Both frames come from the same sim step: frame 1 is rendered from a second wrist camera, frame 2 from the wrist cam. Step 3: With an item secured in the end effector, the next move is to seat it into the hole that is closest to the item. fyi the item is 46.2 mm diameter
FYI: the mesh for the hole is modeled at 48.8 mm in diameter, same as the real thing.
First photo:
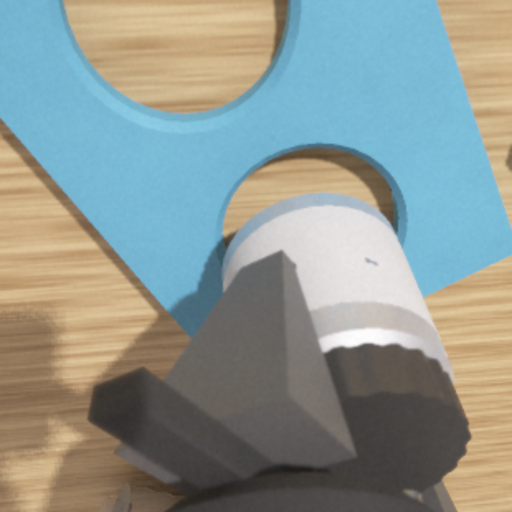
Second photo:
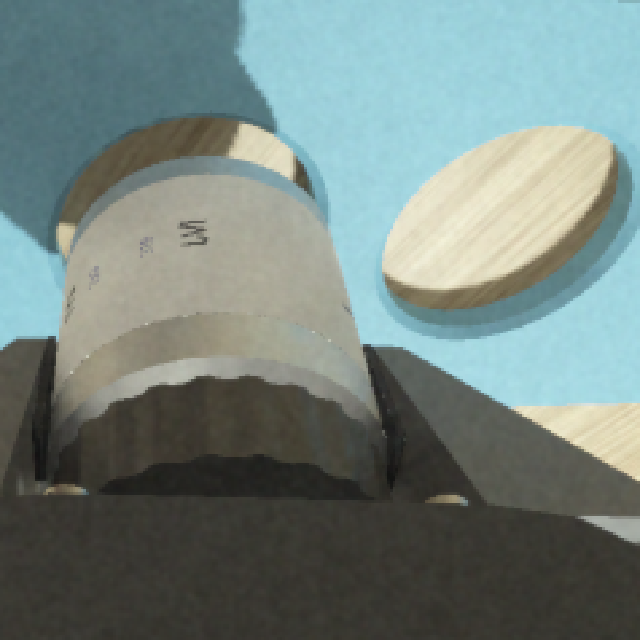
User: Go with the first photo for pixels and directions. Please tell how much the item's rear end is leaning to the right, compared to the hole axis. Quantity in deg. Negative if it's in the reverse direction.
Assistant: 0

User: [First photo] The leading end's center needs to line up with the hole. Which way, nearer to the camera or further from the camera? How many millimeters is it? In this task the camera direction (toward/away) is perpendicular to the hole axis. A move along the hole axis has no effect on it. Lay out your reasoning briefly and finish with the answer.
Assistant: The first photo: leading end at (309, 264), hole at (312, 237)
The second photo: leading end at (199, 268), hole at (189, 242)
Let g be the gap along the axis, d the offset away from the first photo's camera, and s the offset to the right in the first photo
s ≈ -2.5 mm
In the first photo it looks 6.4 mm out along the axis: 0.52 g + 0.85 d + 0.01 s = 6.4
In the second photo it looks 4.8 mm out along the axis: 0.63 g - 0.42 d + 0.65 s = 4.8
Solving: g = 10.8 mm, d = 0.9 mm
Answer: Nearer, 0.9 mm

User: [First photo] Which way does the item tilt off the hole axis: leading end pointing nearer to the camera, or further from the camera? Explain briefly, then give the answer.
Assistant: Leading end at (309, 264)
50 mm back along its center line: (350, 417)
If it were straight, that would be at (344, 397)
The difference has a component of 21.5 px further from the camera
At about 3.33 px/mm, that's 21.5 / 3.33 = 6.5 mm
Its rear end leans asin(6.5 / 50) = 7° that way, so its leading end points nearer to the camera
Answer: Nearer

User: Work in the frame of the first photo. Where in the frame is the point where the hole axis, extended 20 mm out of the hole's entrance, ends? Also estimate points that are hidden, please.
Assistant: (323, 278)

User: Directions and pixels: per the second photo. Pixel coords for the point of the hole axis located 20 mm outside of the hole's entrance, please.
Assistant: (207, 315)

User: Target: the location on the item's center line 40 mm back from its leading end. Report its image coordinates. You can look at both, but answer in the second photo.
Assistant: (212, 440)

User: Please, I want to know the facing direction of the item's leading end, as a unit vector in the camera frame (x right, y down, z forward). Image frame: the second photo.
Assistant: [0.01, -0.72, 0.70]

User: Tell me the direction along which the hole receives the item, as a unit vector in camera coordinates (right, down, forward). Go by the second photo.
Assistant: [-0.11, -0.74, 0.66]

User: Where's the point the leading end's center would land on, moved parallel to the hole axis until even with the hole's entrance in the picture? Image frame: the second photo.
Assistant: (189, 230)

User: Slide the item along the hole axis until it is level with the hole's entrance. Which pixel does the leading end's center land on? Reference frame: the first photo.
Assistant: (304, 243)

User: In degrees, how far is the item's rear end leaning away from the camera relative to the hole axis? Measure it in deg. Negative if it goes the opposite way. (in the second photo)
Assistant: -4

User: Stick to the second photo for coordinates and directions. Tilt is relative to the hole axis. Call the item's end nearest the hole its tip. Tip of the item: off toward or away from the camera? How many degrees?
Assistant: Away, 4°

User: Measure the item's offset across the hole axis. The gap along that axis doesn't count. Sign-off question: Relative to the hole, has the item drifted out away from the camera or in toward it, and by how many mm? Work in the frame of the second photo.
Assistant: In toward the camera, 2.6 mm

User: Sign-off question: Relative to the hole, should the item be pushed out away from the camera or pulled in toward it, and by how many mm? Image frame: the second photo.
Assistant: Out away from the camera, 2.6 mm
